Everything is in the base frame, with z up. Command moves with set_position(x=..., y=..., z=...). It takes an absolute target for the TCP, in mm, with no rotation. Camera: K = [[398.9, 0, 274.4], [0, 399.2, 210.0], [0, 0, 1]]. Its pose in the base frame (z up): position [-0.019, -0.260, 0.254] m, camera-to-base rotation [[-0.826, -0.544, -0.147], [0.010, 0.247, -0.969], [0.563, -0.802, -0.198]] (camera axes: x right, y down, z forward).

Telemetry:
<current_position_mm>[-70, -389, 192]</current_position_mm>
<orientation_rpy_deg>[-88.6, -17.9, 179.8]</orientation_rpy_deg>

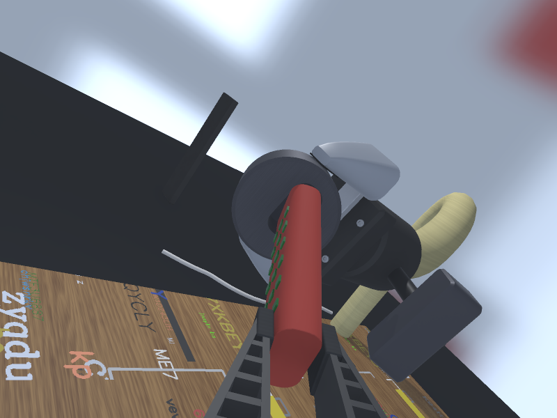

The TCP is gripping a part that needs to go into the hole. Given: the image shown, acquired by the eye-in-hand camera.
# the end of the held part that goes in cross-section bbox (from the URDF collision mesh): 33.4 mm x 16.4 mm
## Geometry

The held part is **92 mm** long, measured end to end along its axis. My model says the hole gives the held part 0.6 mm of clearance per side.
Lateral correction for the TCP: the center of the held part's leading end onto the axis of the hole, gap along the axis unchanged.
set_position(x=-70, y=-389, z=189)

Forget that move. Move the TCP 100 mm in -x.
set_position(x=-170, y=-389, z=192)
